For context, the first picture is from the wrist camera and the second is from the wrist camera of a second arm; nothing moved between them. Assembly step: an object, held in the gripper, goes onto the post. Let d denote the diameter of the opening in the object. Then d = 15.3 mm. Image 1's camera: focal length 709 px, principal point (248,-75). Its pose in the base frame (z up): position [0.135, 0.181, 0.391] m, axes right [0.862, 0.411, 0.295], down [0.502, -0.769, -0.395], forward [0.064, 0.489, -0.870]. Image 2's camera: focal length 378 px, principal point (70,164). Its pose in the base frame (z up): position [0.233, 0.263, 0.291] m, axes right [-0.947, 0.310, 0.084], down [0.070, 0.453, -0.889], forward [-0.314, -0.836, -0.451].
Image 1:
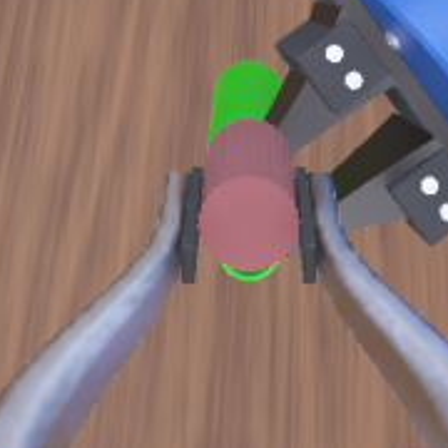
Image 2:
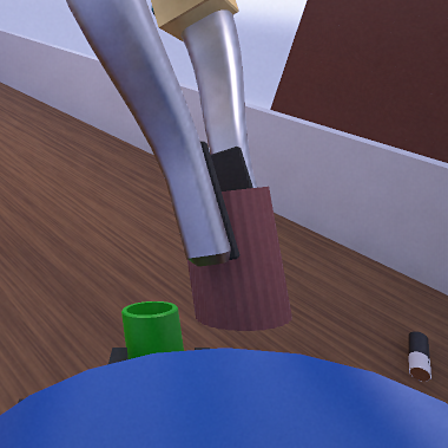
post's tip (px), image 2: (149,308)
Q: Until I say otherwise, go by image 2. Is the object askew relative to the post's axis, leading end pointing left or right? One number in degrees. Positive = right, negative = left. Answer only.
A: 0
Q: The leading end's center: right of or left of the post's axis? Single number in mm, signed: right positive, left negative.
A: 21.1
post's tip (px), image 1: (249,252)
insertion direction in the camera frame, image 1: [0.00, -0.13, 0.99]
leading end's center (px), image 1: (248,158)
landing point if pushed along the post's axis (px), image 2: (241,317)
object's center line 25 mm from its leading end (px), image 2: (223,204)
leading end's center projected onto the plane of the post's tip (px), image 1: (248,158)
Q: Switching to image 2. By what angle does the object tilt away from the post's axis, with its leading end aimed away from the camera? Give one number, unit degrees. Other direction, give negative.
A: 0
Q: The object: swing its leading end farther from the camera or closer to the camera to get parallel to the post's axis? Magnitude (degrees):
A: 0 degrees
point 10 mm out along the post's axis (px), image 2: (144,269)
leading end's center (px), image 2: (241,316)
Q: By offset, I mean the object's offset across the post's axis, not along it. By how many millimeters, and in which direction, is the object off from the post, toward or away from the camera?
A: 10.4 mm toward the camera
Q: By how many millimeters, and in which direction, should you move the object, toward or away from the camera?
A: 10.4 mm away from the camera
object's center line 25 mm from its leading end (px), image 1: (248,216)
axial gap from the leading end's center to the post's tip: 0.2 mm
